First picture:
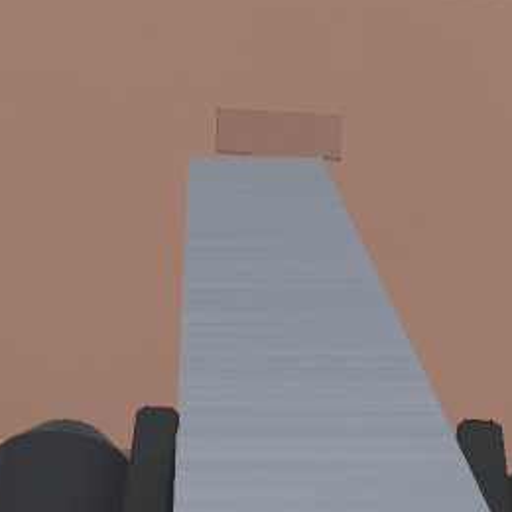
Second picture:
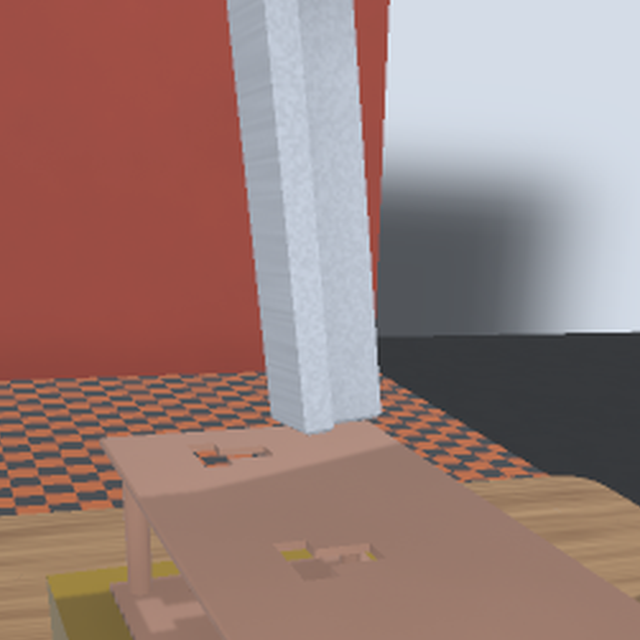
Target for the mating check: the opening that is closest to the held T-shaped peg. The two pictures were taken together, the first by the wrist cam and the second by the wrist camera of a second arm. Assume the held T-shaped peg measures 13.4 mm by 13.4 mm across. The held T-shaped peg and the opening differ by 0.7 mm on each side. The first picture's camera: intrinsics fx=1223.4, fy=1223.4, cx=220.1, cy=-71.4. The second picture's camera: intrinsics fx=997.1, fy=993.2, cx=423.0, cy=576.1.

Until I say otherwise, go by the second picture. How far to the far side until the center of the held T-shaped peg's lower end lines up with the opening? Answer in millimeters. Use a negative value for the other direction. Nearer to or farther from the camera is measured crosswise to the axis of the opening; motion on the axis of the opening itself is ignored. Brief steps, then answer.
The second picture: leading end at (331, 421), opening at (333, 556)
The first picture: leading end at (254, 220), opening at (276, 172)
Let g be the gap along the axis, d the offset away from the second picture's camera, and s the offset to the right in the second picture
s ≈ -0.9 mm
In the second picture it looks 19.3 mm out along the axis: 0.92 g + 0.39 d = 19.3
In the first picture it looks -1.6 mm across the axis (right is positive): 0.96 d - 0.28 s = -1.6
Solving: g = 21.8 mm, d = -1.9 mm
So: 1.9
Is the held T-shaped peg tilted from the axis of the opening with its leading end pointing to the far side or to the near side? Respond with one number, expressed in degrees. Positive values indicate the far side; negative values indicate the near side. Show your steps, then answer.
If it were straight, the held T-shaped peg would be seen about 75° from end-on
It's seen about 79° from end-on
Its tail end leans 79 - 75 = 4° to the far side, so its leading end points to the near side
So: -4
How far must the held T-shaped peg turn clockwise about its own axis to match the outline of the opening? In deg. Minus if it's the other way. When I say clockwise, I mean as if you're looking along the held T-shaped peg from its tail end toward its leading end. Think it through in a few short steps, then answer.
Across its leading end, its midline runs from (292, 428) to (370, 415)
Matched to the opening, that would run from (291, 427) to (371, 416)
So it's rolled about 2° counterclockwise
So: 2
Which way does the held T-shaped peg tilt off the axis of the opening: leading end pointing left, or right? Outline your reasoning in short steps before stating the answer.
Leading end at (331, 421)
50 mm back along its center line: (298, 30)
If it were straight, that would be at (343, 27)
The difference has a component of 45.5 px left
At about 8.1 px/mm, that's 45.5 / 8.1 = 5.6 mm
Its tail end leans asin(5.6 / 50) = 6° that way, so its leading end points right
So: right
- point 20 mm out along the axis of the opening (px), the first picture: (268, 230)
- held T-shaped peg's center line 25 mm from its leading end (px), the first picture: (268, 302)
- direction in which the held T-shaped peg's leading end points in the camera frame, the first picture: [-0.02, -0.03, 1.00]
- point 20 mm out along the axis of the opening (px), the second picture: (337, 430)
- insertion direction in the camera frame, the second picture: [-0.06, 0.91, 0.41]
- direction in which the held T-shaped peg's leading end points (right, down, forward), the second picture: [0.05, 0.93, 0.35]
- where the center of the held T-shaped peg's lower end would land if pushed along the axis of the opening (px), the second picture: (328, 560)
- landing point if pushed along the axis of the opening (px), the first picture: (265, 159)
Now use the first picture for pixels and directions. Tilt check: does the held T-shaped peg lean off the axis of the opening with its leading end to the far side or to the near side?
far side
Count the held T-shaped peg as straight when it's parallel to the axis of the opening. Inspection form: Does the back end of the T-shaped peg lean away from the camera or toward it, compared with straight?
The back end leans 5° toward the camera.
